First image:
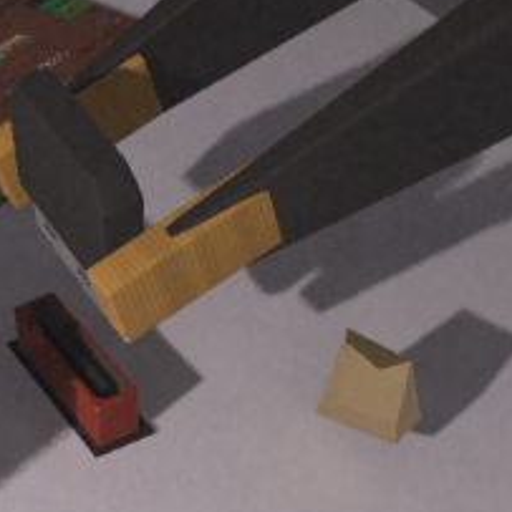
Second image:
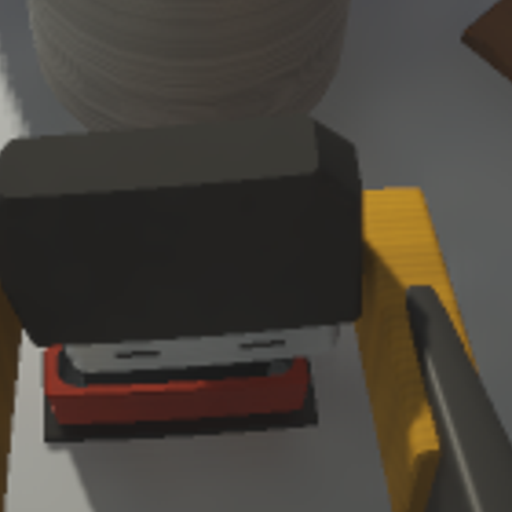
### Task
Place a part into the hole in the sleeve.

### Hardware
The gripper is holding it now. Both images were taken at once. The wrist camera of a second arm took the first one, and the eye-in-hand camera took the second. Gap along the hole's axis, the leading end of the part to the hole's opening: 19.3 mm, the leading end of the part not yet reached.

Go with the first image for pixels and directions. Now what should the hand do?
Tilt the part's back end 7° away from the viewer, pivoting on its leading end. Shift the part 3.5 mm to the left and 5.8 mm toward the viewer. Then guide it straight in.
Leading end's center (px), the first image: (83,262)
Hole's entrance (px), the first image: (73,347)
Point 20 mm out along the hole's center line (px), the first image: (67,279)
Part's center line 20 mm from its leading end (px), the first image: (77,194)
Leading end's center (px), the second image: (202,342)
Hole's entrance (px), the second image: (175,359)
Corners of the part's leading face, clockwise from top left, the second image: (70,327), (335,306), (341,353), (69,374)
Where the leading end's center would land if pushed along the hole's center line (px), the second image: (203,394)
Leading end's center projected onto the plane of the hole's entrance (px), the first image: (88,327)
